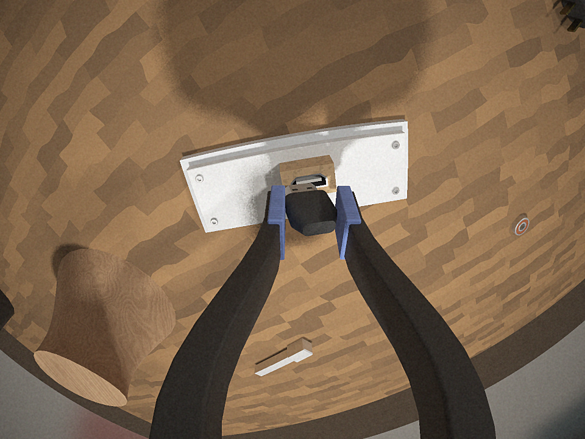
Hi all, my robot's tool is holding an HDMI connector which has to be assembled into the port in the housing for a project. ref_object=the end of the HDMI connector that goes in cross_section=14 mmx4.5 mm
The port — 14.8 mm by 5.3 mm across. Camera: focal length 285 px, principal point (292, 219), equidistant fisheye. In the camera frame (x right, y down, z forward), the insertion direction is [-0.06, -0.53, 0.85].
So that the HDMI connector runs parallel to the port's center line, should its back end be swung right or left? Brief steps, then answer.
Tip at (299, 188)
20 mm back along its center line: (313, 215)
If it were straight, that would be at (303, 211)
The difference has a component of 8.2 px right
At about 2.71 px/mm, that's 8.2 / 2.71 = 3.0 mm
Its back end leans asin(3.0 / 20) = 9° that way, so its tip points left
Answer: left

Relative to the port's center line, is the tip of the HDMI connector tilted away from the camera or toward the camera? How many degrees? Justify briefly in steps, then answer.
If it were straight, the HDMI connector would be seen about 26° from end-on
It's seen about 34° from end-on
Its back end leans 34 - 26 = 8° away from the camera, so its tip points toward the camera
Answer: 8° toward

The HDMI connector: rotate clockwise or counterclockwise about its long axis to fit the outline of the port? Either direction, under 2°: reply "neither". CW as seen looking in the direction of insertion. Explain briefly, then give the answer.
Across its tip, its midline runs from (283, 190) to (315, 186)
Matched to the port, that would run from (283, 192) to (315, 184)
So it's rolled about 9° clockwise
Answer: counterclockwise

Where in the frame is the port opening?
(309, 182)

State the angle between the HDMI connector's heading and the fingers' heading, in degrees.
13

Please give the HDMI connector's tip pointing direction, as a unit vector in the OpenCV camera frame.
[-0.23, -0.59, 0.77]

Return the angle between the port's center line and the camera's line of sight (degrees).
25

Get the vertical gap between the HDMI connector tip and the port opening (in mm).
3.6

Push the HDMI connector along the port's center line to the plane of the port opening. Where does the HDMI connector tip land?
(298, 184)
